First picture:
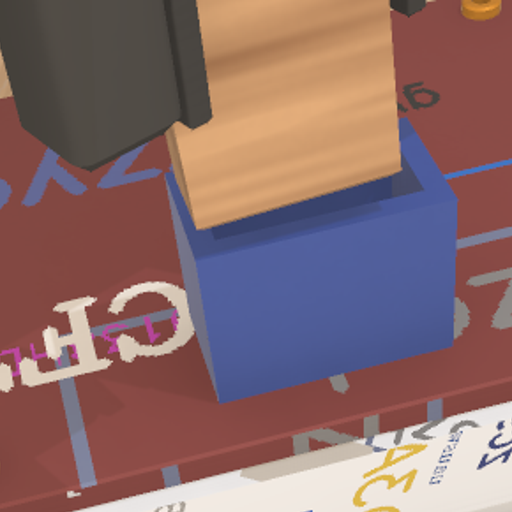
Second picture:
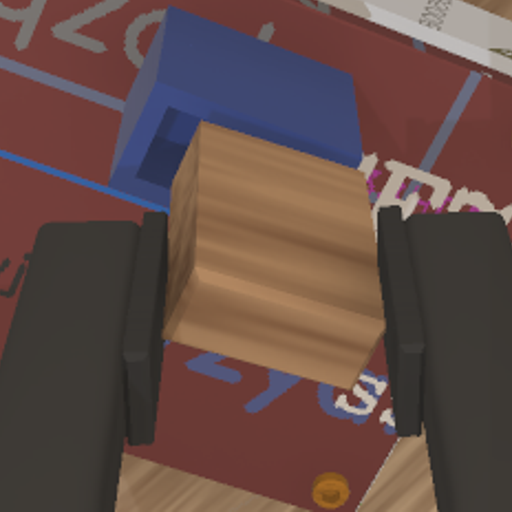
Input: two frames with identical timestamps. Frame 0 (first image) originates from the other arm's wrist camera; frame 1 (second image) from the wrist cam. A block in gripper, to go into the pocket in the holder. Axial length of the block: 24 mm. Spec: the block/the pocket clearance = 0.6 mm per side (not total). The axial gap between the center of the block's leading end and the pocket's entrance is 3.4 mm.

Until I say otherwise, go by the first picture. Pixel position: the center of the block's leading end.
[287, 181]
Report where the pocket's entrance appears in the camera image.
[306, 185]
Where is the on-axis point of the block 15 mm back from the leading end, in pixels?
[263, 28]
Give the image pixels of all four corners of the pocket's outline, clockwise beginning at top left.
[192, 181], [391, 134], [424, 190], [214, 240]
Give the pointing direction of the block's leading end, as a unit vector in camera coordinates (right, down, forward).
[0.16, 0.67, 0.72]
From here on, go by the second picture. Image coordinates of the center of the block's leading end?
[268, 173]
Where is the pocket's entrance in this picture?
[235, 172]
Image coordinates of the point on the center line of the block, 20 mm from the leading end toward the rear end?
[274, 307]
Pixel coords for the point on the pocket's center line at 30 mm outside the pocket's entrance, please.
[227, 371]
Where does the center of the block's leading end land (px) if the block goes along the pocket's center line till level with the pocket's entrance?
[268, 155]
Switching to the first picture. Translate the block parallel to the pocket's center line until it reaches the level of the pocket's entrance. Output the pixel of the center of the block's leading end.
[289, 211]
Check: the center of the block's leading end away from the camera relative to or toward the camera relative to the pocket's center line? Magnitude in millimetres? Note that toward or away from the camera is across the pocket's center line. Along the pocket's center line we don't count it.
toward, 3.8 mm
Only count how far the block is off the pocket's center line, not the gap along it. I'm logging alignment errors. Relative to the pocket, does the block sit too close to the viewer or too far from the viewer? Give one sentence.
It sits too close to the viewer.
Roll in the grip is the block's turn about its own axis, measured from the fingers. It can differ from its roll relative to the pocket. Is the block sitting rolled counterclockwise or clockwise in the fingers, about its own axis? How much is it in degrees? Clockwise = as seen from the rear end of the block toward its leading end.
clockwise, 23.0°
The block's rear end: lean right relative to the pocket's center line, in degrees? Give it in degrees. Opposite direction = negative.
-2.9
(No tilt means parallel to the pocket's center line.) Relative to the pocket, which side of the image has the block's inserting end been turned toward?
Right
